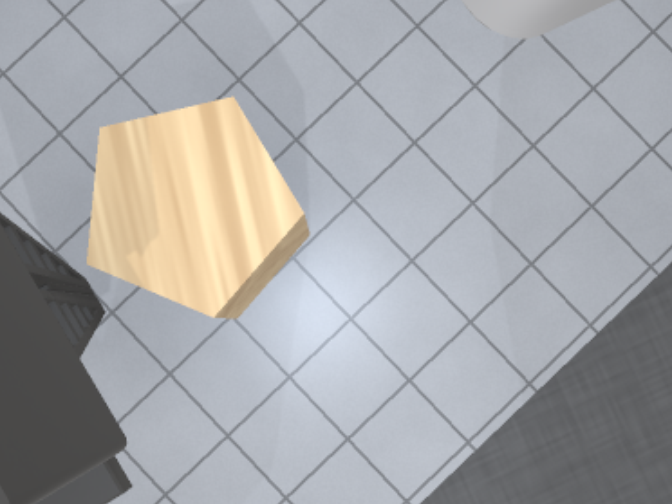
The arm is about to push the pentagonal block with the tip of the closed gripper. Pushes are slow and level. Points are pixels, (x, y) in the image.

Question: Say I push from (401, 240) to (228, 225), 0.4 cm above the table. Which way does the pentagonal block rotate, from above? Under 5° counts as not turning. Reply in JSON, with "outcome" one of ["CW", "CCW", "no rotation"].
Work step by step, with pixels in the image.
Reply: In the image, it goes mostly left.
The center of mass is at (203, 216). Projected to the push's height, it's at (213, 225).
The push's line passes through the center of mass.
Pushing left, through the center of mass, slides it with almost no turn.
Answer: {"outcome": "no rotation"}
